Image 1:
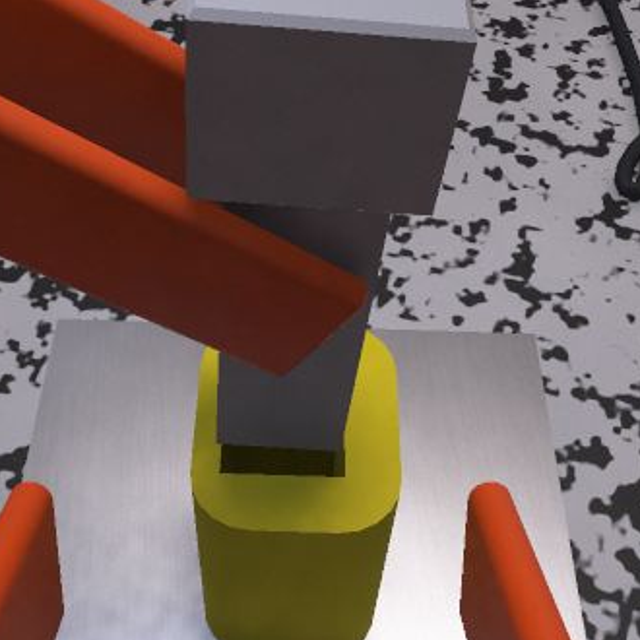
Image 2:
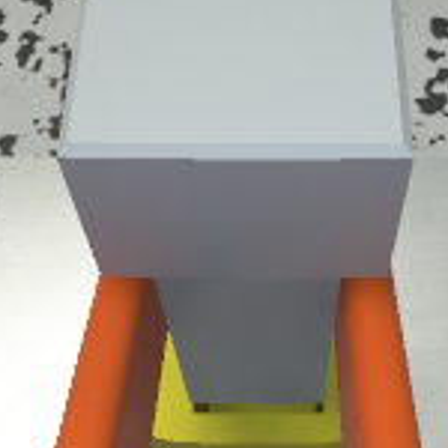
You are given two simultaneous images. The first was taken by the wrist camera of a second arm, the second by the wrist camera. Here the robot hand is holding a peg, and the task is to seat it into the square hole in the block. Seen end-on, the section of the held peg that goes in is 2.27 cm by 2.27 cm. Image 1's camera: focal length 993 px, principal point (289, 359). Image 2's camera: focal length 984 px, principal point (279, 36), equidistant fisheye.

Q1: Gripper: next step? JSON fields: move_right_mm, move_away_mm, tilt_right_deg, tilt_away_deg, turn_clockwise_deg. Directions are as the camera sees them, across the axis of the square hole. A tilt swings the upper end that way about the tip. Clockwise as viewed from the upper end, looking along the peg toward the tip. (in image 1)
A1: {"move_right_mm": 0.9, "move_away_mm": 0.0, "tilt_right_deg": -3, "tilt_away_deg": 0, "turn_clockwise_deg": 0}
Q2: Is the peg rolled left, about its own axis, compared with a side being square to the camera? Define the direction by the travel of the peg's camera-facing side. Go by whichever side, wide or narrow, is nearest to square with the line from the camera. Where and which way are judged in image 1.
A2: no
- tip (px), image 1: (280, 396)
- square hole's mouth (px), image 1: (283, 423)
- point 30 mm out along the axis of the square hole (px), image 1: (286, 324)
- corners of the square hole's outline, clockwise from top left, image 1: (227, 373), (343, 376), (345, 477), (219, 473)
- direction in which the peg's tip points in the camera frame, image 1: [-0.07, 0.62, 0.78]
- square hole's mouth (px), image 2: (258, 351)
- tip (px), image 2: (257, 342)
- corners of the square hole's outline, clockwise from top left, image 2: (196, 291), (322, 291), (324, 413), (191, 413)
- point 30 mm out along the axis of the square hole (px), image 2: (254, 297)
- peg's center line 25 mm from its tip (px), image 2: (253, 286)
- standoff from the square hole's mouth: 8.7 mm
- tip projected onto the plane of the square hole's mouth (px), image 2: (258, 356)
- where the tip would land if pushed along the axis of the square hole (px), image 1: (279, 422)
